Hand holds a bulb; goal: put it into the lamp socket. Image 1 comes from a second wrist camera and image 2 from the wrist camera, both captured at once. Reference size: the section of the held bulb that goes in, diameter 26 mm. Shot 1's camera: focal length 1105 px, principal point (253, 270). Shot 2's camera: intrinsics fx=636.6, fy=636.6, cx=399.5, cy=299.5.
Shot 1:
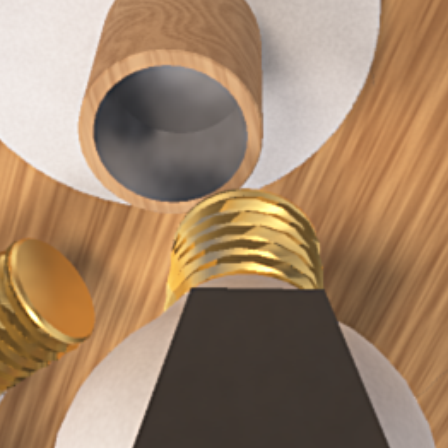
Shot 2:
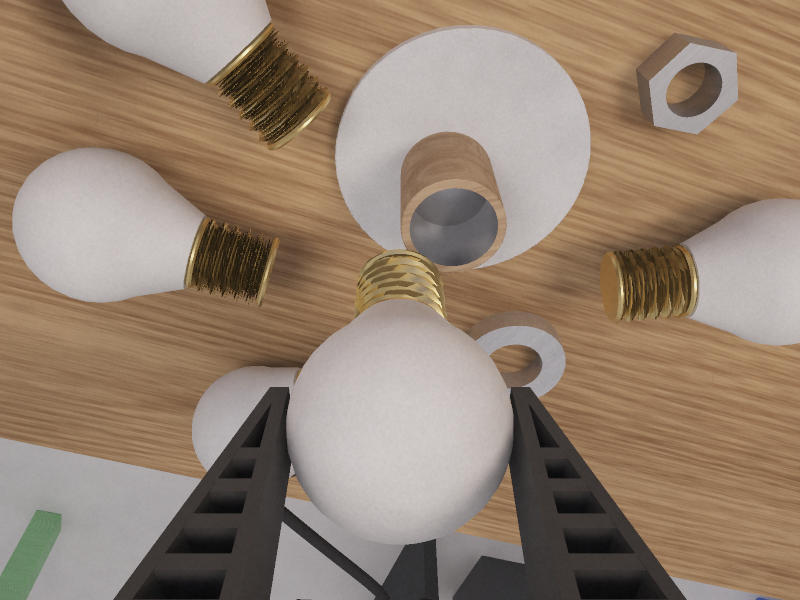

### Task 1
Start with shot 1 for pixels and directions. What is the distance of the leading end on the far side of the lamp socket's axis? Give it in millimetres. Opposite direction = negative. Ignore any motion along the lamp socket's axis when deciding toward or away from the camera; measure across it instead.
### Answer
+15.3
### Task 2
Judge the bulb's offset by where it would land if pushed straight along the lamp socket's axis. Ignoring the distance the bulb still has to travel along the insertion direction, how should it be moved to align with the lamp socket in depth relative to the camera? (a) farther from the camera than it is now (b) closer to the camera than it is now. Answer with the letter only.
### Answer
b
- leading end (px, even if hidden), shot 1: (245, 248)
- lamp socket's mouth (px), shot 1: (170, 136)
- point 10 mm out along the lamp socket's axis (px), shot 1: (166, 165)
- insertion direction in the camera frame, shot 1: [0.00, -0.58, 0.82]
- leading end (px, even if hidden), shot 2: (400, 284)
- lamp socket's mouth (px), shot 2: (453, 228)
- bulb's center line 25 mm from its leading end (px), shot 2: (400, 336)
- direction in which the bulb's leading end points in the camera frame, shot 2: [0.00, -0.58, 0.82]
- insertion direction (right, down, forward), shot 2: [0.00, -0.58, 0.82]
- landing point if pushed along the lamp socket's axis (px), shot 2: (400, 266)
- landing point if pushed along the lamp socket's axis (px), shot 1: (245, 217)
